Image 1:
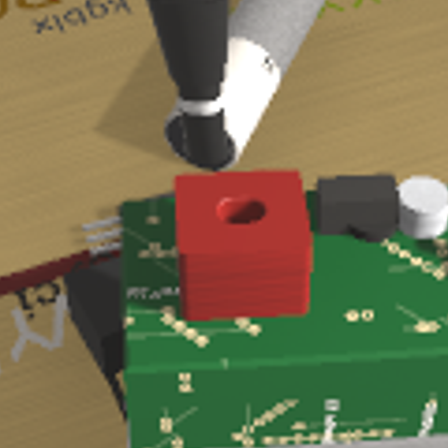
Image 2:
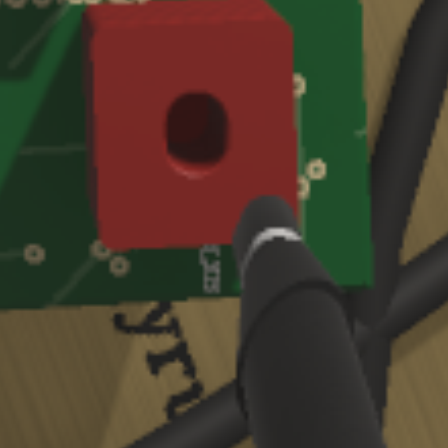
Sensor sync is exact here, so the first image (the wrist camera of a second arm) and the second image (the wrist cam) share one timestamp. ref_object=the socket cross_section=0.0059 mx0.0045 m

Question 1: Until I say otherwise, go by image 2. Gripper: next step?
Tilt the held component's back end 4° right and 5° up in the image, pivoting on its tip. Roll it 26° counterclockwise, as seen from its back end. Shift the held component 0.0033 m left and 0.0041 m up in the image. Then push it straight in.
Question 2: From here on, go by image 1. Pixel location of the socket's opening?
(241, 210)
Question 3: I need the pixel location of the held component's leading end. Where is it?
(207, 154)
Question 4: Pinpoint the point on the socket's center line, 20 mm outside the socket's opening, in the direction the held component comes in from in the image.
(241, 81)
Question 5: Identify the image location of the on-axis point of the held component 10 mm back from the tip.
(198, 82)
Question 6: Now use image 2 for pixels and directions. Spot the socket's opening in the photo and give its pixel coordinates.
(196, 133)
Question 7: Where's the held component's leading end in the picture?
(263, 229)
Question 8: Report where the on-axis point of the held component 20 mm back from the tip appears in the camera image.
(291, 343)
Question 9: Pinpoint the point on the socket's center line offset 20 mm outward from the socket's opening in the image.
(232, 197)
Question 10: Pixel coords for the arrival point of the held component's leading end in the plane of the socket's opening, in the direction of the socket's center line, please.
(240, 189)
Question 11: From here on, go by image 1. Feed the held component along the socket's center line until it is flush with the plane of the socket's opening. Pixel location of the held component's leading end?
(209, 228)
